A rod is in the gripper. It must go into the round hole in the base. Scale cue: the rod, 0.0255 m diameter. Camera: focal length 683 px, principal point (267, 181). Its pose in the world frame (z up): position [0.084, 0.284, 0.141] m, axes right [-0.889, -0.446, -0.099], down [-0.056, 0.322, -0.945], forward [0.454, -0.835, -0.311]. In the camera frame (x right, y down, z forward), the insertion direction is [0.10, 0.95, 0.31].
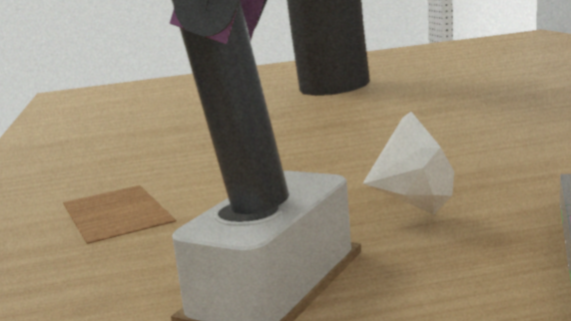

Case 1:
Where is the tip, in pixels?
(260, 200)
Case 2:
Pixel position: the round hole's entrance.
(248, 210)
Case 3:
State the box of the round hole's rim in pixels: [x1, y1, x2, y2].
[217, 199, 278, 222]
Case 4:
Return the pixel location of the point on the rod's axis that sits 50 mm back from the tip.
(229, 88)
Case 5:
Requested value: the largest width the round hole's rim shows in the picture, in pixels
61 px
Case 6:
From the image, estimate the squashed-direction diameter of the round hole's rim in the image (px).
21 px
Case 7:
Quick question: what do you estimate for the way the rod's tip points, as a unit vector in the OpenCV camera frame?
[0.24, 0.91, 0.33]
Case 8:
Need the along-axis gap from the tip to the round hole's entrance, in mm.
2.0 mm
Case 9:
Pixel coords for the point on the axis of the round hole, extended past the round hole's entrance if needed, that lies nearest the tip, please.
(247, 206)
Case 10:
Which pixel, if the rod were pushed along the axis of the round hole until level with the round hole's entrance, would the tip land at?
(260, 205)
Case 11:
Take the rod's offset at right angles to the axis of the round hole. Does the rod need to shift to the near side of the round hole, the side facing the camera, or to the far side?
near
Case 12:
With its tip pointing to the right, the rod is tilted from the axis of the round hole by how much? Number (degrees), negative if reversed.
8
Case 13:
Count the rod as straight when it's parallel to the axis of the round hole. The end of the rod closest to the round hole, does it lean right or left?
It leans right.
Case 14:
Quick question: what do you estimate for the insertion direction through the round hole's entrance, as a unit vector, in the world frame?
[0.00, 0.00, -1.00]
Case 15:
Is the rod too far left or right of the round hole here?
right
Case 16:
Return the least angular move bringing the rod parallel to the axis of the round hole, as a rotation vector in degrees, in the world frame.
[5, -6, 0]
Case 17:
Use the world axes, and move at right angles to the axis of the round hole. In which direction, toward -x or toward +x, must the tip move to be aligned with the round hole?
+x
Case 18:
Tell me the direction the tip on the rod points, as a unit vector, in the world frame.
[-0.11, -0.09, -0.99]
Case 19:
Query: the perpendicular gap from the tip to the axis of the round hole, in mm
7.2 mm
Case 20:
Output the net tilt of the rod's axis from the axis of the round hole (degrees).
8 degrees
